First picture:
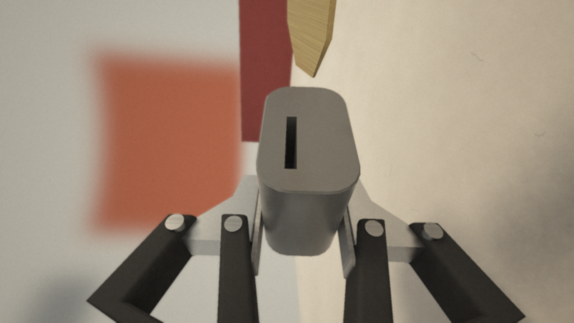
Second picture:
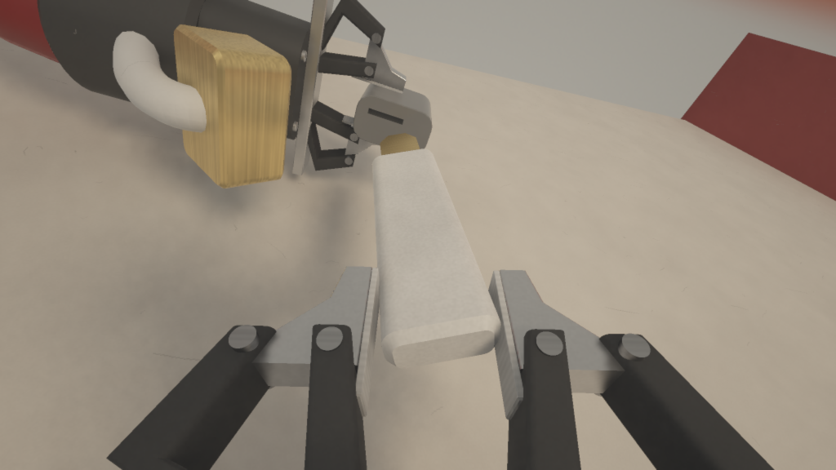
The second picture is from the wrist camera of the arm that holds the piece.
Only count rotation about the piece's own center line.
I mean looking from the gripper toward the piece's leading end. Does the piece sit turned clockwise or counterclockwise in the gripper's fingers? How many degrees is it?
counterclockwise, 7.6 deg
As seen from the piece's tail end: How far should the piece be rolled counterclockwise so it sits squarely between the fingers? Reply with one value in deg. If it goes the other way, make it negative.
-7.6
